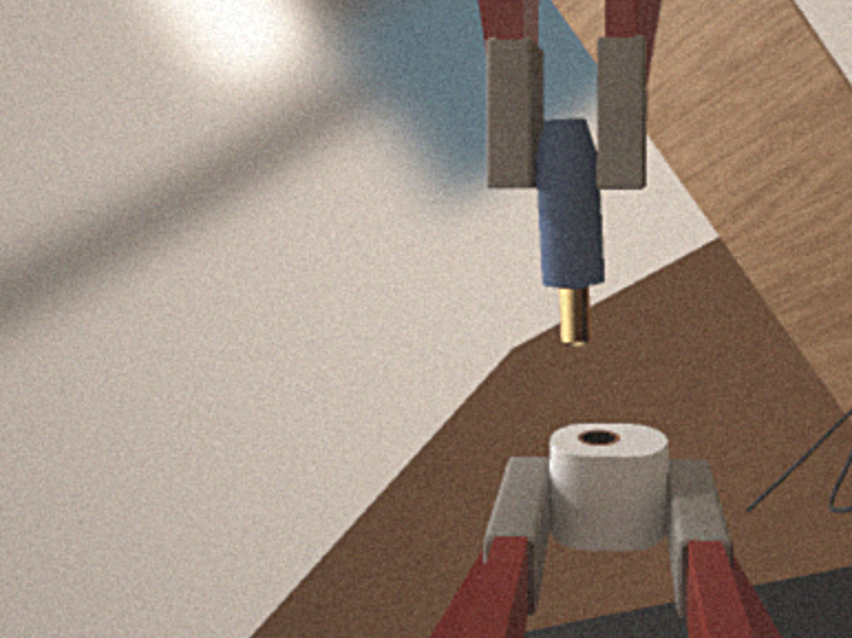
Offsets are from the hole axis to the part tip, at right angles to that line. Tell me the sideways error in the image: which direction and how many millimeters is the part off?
Left, 4 mm
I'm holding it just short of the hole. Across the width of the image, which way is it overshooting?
To the left.
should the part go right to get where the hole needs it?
yes
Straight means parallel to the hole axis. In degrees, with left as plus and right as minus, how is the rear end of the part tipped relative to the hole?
+3°
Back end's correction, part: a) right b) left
a
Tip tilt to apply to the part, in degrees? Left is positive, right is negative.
+3°
